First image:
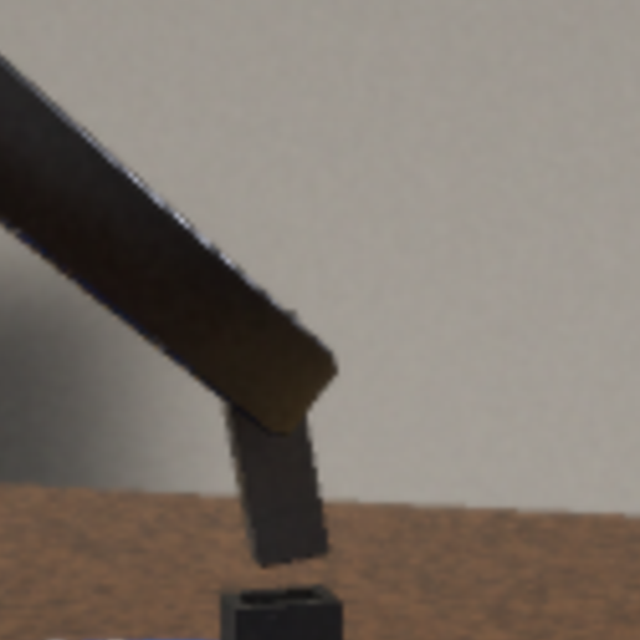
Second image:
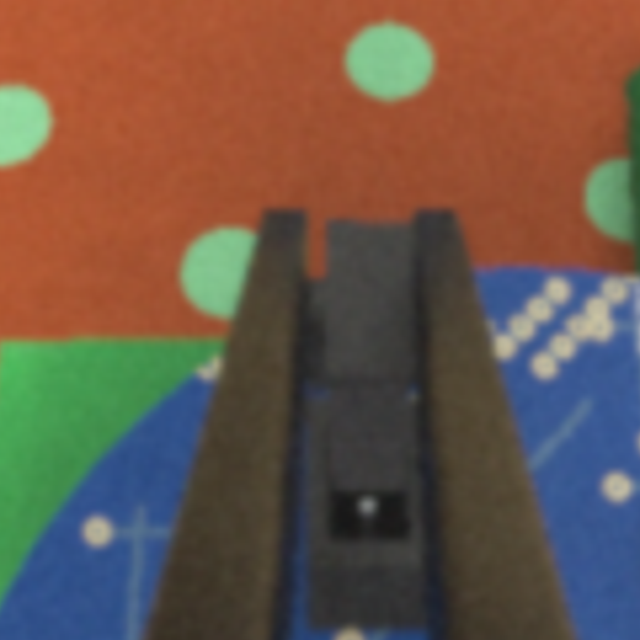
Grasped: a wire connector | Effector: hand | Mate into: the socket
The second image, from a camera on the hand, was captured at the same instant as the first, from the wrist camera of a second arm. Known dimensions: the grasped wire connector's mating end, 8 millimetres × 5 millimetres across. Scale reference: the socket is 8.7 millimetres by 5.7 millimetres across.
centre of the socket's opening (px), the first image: (279, 596)
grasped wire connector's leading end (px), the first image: (290, 557)
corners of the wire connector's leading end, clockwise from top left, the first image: (251, 560), (320, 546), (330, 554), (259, 569)
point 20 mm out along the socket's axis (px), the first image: (273, 413)
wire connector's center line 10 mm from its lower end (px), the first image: (274, 468)
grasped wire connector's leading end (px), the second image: (367, 431)
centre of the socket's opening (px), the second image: (368, 478)
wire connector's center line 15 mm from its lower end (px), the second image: (368, 357)
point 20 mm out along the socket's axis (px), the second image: (369, 340)
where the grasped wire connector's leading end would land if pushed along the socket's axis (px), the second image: (367, 458)
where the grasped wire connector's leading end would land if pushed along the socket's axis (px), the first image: (292, 595)
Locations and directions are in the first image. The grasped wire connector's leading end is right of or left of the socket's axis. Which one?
right
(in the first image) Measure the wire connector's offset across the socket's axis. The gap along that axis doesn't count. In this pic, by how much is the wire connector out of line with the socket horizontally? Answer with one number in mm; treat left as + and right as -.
-1.4 mm
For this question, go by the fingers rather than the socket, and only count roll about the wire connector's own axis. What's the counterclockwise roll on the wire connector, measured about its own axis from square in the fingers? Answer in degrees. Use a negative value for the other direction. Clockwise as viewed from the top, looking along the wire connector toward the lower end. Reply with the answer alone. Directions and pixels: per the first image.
0.0
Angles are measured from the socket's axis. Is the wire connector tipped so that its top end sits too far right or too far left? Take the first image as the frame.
left
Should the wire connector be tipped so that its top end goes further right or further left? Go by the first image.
right
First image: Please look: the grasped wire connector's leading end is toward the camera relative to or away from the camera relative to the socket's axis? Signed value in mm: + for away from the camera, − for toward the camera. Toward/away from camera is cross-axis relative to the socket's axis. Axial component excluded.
0.3
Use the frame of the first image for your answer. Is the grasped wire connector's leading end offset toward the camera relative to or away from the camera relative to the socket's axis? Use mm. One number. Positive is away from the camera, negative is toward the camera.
0.3
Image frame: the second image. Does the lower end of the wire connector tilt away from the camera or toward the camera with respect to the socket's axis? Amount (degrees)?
8.2 degrees away
